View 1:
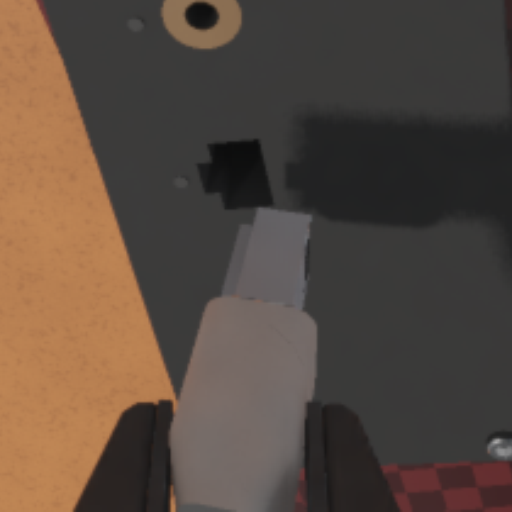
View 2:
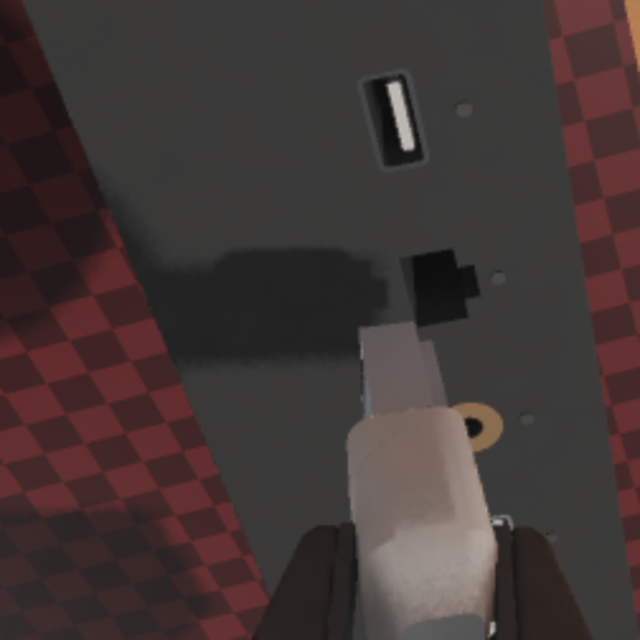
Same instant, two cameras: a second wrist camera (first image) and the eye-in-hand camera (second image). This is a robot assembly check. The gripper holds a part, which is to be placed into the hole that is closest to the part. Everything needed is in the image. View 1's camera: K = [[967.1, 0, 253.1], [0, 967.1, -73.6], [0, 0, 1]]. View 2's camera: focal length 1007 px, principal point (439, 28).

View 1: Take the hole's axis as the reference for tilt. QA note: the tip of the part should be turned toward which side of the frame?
Left

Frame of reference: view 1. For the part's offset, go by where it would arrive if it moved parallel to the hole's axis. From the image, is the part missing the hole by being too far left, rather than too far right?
No

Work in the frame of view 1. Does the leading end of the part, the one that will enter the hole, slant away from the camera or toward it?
toward

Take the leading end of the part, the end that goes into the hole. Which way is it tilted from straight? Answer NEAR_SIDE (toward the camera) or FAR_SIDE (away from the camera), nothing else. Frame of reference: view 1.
NEAR_SIDE

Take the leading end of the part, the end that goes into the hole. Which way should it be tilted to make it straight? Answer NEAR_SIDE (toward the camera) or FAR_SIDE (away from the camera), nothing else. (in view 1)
FAR_SIDE

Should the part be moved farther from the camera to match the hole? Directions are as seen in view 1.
Yes

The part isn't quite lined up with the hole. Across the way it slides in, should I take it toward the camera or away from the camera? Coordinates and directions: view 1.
away

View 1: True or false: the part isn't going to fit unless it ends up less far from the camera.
False

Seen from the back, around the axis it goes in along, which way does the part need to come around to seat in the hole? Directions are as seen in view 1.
Counterclockwise

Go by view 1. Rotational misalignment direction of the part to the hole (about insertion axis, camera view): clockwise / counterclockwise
clockwise
